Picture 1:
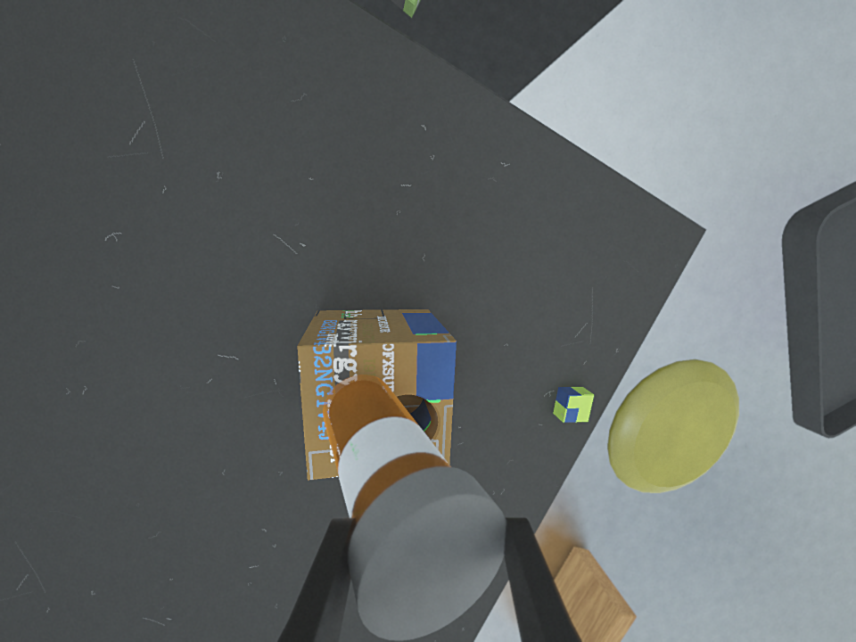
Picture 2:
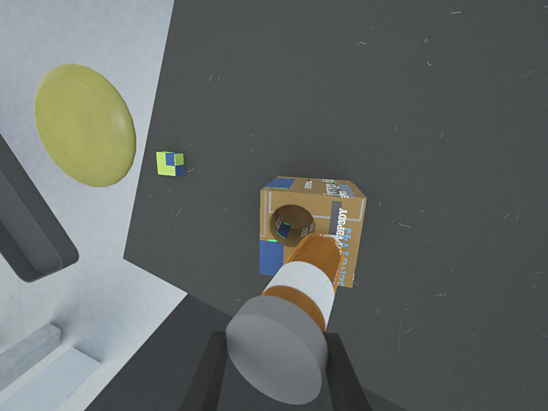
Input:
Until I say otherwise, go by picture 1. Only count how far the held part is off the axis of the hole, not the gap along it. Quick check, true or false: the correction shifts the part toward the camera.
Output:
False
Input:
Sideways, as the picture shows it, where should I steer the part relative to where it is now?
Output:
Further right
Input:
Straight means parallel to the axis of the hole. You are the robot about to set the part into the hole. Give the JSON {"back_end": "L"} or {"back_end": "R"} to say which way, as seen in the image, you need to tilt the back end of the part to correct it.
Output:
{"back_end": "L"}
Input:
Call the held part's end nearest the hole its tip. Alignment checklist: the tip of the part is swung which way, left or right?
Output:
left
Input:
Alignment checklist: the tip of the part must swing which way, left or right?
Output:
right
